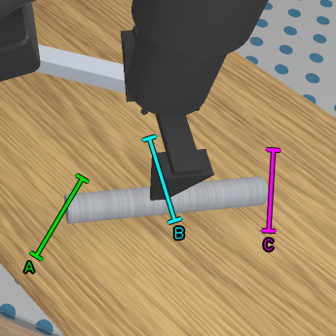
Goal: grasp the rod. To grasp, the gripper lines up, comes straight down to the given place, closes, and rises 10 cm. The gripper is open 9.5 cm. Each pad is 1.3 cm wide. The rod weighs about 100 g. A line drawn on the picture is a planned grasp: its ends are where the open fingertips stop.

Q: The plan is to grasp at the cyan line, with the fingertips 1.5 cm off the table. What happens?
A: It's held firmly, and lifts cleanly.
